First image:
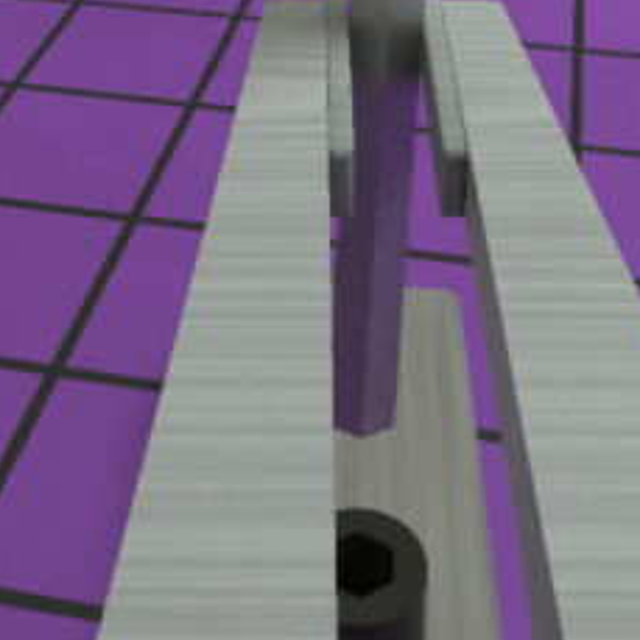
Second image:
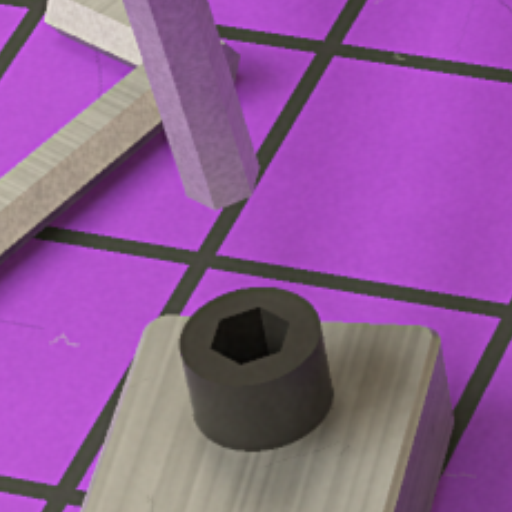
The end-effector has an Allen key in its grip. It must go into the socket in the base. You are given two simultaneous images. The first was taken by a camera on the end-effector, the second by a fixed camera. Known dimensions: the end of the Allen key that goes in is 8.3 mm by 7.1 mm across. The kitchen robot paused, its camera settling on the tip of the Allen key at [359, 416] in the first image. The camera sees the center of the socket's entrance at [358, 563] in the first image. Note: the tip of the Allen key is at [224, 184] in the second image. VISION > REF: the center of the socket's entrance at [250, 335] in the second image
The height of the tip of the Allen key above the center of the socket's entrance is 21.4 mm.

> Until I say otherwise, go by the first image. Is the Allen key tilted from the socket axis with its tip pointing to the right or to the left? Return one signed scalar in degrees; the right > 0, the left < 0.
-2

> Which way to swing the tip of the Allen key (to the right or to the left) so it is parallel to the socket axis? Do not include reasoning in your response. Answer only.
right

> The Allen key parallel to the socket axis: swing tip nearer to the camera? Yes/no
no

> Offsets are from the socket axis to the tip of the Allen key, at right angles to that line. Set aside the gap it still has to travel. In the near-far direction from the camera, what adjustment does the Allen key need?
Move it farther from the camera.

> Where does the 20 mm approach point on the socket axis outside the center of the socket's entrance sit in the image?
[361, 422]

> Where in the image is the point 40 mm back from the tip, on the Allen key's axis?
[382, 71]

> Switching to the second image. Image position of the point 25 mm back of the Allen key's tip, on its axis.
[171, 20]

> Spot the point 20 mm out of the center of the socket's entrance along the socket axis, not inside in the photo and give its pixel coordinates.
[222, 198]

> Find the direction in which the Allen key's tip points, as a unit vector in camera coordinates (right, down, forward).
[0.13, 0.72, 0.68]

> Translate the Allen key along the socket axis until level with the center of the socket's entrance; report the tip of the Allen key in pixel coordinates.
[253, 331]

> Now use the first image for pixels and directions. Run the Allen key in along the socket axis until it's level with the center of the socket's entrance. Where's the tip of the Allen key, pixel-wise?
[356, 568]
